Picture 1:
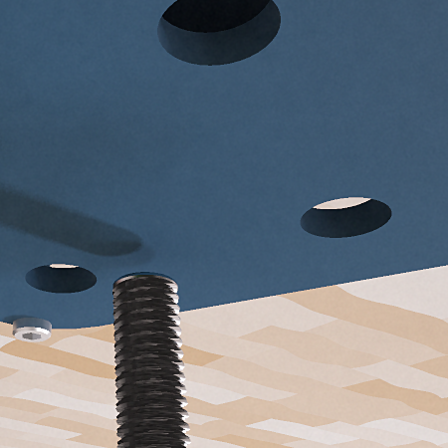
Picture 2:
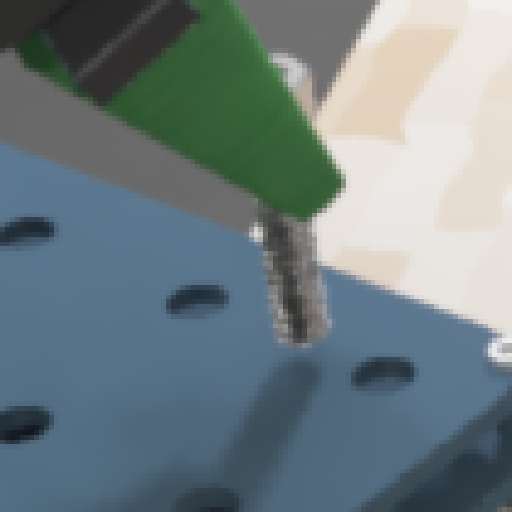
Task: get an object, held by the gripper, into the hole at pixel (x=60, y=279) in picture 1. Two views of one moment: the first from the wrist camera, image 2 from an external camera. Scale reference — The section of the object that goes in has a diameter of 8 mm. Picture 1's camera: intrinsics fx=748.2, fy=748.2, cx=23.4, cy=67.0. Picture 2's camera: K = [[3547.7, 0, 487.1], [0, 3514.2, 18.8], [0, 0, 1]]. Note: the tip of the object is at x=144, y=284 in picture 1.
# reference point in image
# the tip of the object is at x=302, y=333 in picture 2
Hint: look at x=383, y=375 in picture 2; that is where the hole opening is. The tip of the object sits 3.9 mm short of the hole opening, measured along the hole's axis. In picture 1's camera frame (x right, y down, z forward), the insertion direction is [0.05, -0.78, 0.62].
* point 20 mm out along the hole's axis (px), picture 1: x=57, y=443
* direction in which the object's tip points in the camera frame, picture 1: [0.05, -0.78, 0.62]
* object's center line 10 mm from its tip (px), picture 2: x=293, y=275
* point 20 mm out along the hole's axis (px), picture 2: x=368, y=258
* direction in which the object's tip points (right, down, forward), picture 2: [0.09, 0.87, 0.48]
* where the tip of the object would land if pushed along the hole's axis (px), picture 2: x=305, y=355
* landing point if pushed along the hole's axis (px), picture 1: x=143, y=253
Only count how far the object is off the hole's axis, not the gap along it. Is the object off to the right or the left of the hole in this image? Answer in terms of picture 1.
The right
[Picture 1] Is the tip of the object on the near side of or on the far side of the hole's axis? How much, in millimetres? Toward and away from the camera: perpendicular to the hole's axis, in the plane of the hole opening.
8.1 mm to the near side
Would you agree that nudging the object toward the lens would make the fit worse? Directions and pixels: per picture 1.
Yes
